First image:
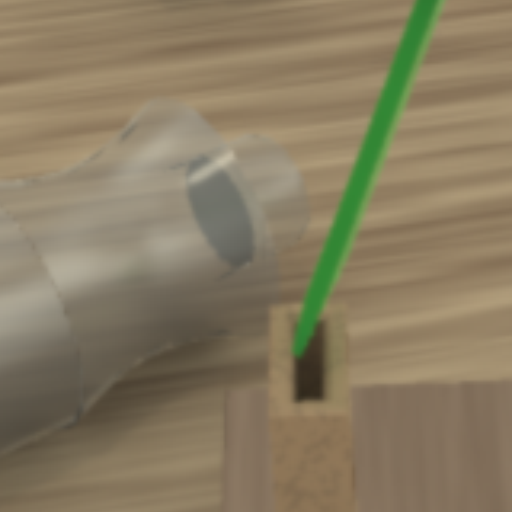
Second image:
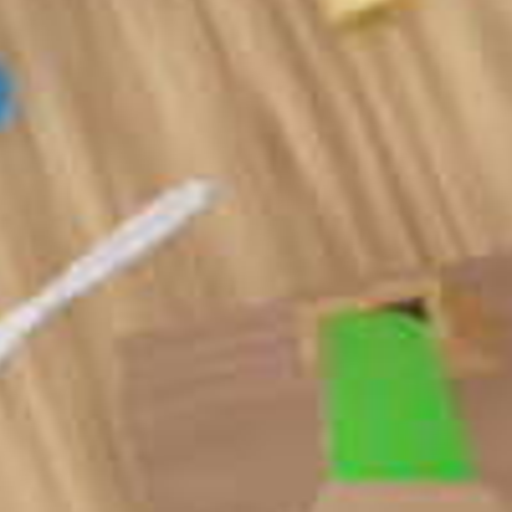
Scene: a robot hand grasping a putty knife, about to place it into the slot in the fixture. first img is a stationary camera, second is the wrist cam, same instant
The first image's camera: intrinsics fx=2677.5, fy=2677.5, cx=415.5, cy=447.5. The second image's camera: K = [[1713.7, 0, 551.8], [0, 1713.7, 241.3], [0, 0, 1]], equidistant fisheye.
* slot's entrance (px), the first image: (308,356)
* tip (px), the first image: (303,339)
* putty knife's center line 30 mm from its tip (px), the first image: (397,89)
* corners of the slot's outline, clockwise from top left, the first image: (292,316), (324,315), (325,397), (292,398)
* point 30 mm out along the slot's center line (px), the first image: (293,118)
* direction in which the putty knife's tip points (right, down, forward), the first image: [-0.33, 0.81, 0.48]
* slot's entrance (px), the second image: (372,320)
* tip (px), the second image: (368,315)
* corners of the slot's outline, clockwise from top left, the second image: (317,319), (422,295), (427,321), (322,345)
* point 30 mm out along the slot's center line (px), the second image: (319,296)
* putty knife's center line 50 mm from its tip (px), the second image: (390,434)
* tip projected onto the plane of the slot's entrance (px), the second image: (371,317)
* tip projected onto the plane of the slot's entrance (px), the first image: (304,356)
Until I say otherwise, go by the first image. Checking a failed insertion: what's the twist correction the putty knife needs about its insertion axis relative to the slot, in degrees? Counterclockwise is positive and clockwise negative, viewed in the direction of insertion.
14°
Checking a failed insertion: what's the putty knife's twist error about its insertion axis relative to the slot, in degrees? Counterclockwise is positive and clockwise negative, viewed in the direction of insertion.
-14°
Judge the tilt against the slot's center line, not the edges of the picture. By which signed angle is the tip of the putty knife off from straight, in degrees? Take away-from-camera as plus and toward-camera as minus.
-9°
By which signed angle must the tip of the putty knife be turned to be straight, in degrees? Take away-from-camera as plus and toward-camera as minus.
+9°
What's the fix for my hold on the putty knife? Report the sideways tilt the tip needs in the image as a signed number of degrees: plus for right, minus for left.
21°
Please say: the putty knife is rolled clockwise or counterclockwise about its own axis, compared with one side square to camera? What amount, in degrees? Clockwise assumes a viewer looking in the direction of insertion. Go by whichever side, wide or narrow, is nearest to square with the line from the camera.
clockwise, 3 degrees
